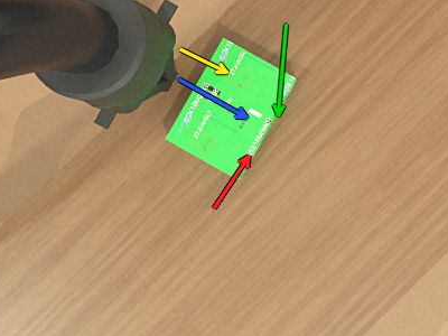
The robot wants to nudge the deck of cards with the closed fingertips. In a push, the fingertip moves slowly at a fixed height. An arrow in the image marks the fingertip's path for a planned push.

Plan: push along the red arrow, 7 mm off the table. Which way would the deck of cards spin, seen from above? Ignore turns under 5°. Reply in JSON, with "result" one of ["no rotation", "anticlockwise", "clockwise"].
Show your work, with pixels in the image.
The push goes from (214, 207) to (248, 156).
In the image, it goes mostly up.
The center of mass is at (231, 109).
The push's line passes right of the center of mass.
Pushing up, right of the center of mass, turns it counterclockwise.
Answer: {"result": "anticlockwise"}
